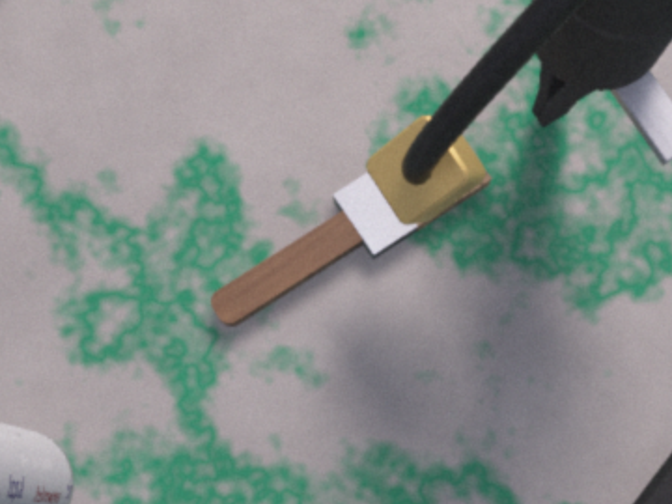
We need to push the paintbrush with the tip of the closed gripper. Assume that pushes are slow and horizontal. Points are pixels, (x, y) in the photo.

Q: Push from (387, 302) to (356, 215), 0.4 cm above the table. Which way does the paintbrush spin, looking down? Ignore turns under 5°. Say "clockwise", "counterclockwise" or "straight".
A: straight
